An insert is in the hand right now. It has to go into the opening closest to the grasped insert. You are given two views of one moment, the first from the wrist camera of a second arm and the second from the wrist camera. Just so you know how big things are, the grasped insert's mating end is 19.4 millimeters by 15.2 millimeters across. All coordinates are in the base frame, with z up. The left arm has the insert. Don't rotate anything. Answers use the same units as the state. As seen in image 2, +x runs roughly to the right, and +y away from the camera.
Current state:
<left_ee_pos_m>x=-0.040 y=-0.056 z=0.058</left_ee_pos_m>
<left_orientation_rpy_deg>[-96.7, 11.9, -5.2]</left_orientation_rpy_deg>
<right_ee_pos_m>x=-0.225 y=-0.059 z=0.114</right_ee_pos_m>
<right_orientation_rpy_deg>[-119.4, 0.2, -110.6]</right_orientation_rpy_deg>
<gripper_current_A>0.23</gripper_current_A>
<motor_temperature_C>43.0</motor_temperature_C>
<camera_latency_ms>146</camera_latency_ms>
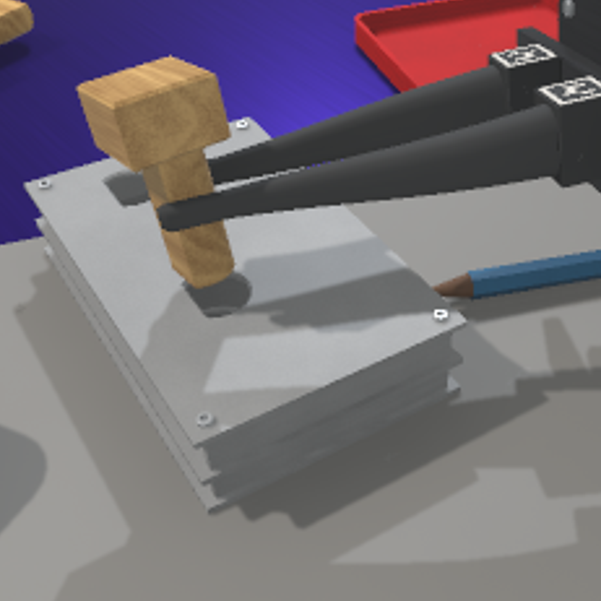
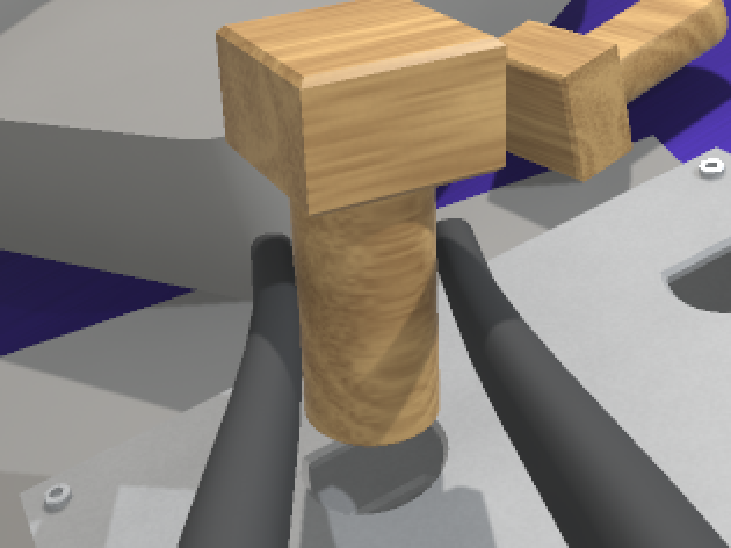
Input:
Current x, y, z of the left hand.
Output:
x=-0.040 y=-0.056 z=0.058
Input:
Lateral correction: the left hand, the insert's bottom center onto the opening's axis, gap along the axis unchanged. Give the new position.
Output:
x=-0.042 y=-0.058 z=0.058
